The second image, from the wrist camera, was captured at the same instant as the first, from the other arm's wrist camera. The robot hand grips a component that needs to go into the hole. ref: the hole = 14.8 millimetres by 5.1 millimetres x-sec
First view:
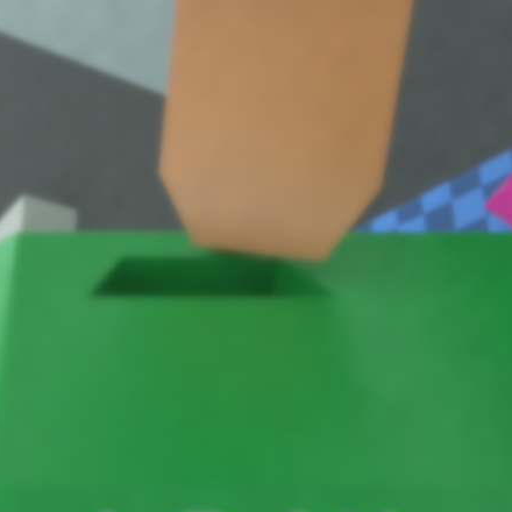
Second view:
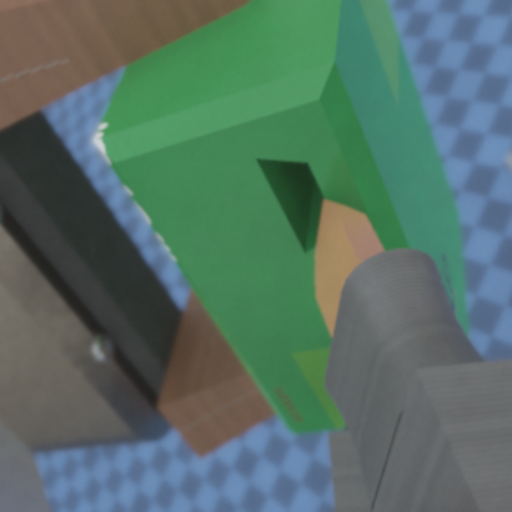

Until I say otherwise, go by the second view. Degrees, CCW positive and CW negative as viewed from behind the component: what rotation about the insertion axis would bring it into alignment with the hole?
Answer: 28°
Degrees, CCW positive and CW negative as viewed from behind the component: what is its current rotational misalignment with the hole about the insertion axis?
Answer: -28°
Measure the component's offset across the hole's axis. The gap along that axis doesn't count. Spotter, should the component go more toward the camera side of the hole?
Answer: Yes
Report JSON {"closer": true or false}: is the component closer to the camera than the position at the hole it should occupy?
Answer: {"closer": false}
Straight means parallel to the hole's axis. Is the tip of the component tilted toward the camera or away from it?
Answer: away
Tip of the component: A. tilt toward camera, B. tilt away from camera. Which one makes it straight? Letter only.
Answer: A
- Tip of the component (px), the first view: (260, 250)
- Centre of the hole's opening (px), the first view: (206, 276)
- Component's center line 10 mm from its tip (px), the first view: (282, 83)
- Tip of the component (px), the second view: (329, 227)
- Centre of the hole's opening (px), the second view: (302, 203)
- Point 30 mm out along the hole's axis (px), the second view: (273, 431)
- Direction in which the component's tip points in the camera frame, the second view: [-0.16, -0.65, 0.74]
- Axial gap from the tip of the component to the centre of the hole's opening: 1 mm
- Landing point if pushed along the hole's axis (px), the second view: (330, 222)
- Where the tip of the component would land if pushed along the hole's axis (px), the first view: (258, 261)
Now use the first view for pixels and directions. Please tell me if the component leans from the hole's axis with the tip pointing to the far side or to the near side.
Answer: Near side
